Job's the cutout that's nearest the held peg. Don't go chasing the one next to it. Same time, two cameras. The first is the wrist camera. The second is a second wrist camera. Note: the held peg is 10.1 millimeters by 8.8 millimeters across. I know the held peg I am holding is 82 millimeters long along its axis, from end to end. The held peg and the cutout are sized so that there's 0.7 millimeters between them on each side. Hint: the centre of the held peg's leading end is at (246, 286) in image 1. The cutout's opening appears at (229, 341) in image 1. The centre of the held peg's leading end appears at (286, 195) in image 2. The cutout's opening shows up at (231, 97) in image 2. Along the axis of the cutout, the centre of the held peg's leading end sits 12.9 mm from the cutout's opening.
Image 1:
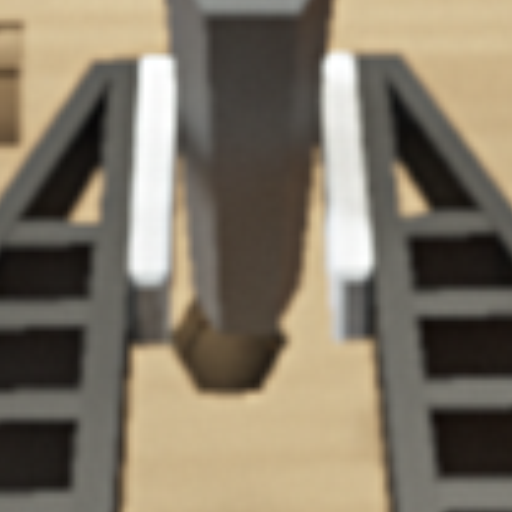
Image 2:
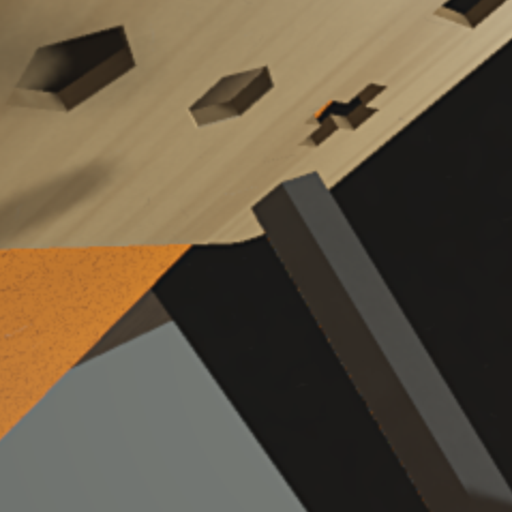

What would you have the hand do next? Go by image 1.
Shift the held peg 1.7 mm left and 2.3 mm down in the image. Then guide it straight in.
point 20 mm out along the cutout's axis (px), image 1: (226, 293)
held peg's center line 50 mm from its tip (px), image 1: (248, 117)
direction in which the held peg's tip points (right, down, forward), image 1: [-0.04, 0.40, 0.91]
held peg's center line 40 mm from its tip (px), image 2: (460, 486)
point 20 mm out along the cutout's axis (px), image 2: (317, 237)
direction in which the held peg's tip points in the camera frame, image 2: [-0.52, -0.84, 0.17]
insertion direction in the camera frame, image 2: [-0.53, -0.83, 0.17]
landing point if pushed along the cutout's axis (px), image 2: (233, 108)
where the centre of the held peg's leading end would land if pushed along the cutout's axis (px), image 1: (247, 317)
